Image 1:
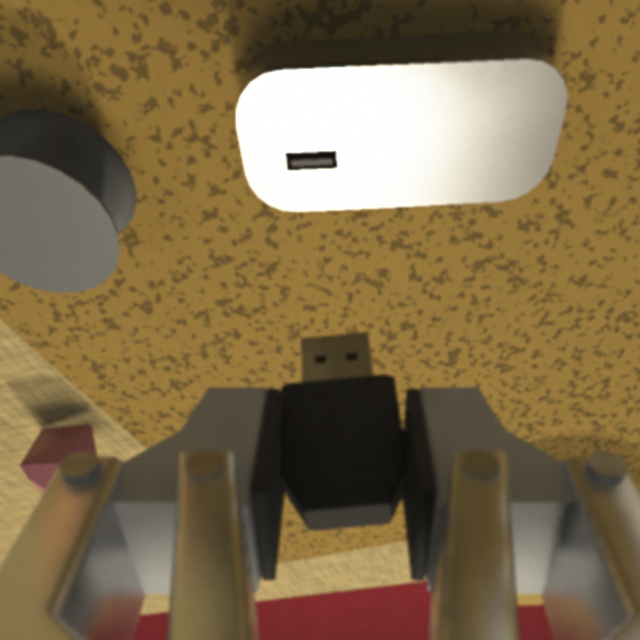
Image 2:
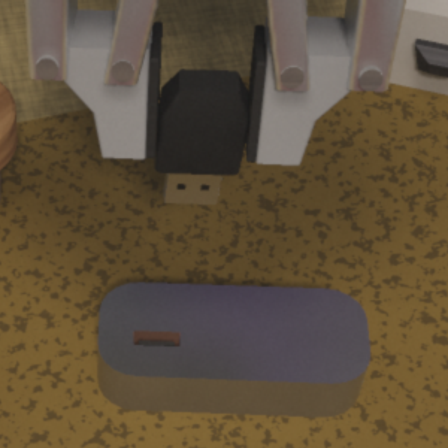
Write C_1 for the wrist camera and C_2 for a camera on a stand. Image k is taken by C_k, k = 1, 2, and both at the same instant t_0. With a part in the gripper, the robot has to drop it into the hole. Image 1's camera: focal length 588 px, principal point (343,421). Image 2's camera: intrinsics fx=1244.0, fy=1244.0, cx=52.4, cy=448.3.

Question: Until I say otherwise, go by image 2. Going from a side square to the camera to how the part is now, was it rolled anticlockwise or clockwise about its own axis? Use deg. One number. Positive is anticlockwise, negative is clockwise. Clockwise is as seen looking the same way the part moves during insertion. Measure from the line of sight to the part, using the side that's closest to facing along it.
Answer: 9

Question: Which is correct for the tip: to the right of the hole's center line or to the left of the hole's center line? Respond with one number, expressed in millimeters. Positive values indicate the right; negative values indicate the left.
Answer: 5

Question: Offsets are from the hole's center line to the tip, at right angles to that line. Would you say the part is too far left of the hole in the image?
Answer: No

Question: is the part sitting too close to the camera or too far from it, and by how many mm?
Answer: too close to the camera, 3 mm

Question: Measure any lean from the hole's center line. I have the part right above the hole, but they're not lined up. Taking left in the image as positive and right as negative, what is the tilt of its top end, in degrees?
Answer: -2°

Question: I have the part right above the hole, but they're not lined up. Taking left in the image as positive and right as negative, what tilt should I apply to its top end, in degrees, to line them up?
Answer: 2°

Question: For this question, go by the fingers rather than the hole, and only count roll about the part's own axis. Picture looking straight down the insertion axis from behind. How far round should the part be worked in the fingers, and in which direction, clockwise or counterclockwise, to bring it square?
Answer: 4° clockwise

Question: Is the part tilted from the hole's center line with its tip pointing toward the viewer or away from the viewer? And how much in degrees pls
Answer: 2° away

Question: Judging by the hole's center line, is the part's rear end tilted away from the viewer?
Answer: no

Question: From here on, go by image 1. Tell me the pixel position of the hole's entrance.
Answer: (311,160)

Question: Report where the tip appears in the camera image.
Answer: (335,342)

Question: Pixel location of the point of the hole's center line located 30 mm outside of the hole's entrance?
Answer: (309,238)

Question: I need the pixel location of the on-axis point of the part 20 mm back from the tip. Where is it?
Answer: (342,435)

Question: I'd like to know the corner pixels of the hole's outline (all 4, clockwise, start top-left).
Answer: (283,151), (337,149), (338,169), (286,171)

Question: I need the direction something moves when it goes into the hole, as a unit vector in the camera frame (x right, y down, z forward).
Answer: [-0.02, -0.79, 0.61]

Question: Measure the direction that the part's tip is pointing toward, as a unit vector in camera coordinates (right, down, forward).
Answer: [-0.06, -0.81, 0.59]

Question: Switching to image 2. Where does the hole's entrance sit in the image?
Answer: (156,338)

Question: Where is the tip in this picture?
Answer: (189,197)

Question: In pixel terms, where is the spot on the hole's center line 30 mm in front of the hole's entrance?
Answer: (163,263)

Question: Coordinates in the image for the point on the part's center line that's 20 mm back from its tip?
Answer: (200,132)

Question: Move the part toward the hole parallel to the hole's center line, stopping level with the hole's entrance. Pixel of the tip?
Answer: (174,348)

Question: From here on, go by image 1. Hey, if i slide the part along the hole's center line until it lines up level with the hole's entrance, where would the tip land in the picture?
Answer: (332,173)
